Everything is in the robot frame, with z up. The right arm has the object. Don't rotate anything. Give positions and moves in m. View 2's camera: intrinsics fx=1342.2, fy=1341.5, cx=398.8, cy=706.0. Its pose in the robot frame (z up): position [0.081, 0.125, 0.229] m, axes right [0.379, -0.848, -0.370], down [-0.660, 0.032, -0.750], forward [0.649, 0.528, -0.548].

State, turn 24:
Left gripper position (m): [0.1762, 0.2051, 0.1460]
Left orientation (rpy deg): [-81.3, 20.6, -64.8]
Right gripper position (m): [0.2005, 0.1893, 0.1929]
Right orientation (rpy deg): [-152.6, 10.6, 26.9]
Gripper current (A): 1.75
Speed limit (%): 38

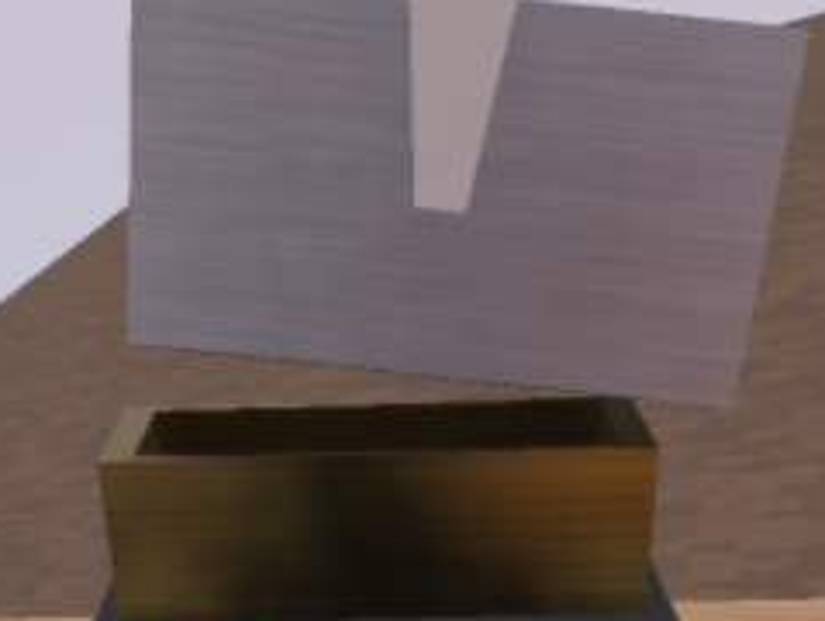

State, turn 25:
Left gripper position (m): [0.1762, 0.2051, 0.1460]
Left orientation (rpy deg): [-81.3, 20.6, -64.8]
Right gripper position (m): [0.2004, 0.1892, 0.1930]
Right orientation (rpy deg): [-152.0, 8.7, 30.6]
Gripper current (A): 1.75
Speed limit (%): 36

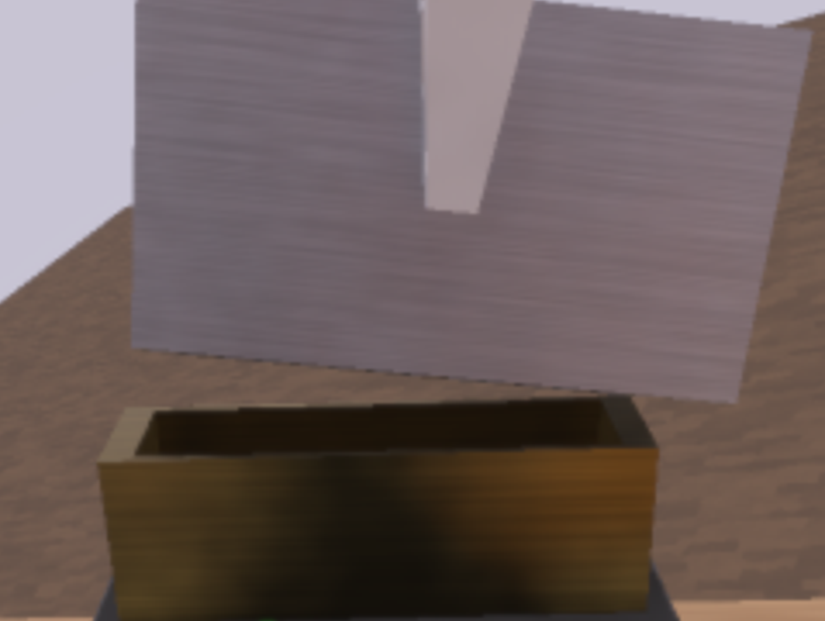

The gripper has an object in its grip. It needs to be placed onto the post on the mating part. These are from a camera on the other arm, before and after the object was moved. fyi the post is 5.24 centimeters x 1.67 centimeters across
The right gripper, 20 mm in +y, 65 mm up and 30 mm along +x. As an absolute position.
[0.2304, 0.2092, 0.2580]
